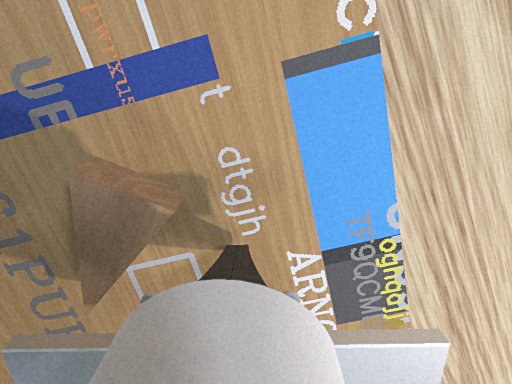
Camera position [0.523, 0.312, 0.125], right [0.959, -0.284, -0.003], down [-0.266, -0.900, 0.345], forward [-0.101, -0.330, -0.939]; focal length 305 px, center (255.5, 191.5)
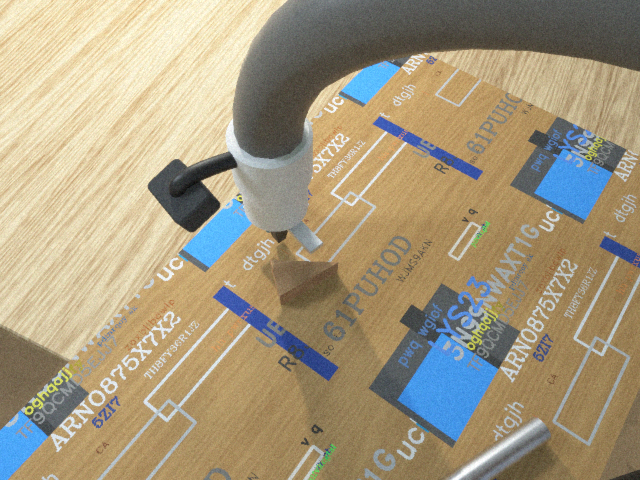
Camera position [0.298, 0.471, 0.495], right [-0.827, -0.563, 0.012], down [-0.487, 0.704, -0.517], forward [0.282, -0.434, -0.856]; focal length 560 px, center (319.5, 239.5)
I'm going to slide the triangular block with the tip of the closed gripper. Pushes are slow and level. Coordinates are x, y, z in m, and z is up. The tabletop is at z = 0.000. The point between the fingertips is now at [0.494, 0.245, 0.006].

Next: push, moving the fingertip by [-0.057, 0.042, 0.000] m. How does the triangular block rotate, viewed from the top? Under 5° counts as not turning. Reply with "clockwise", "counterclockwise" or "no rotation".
counterclockwise

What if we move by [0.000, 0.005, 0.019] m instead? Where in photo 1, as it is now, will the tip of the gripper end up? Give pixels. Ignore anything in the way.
[231, 268]

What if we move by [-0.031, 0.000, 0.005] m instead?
[171, 276]

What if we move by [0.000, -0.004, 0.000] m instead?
[240, 259]

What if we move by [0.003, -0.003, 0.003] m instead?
[245, 260]

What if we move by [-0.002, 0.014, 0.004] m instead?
[222, 231]
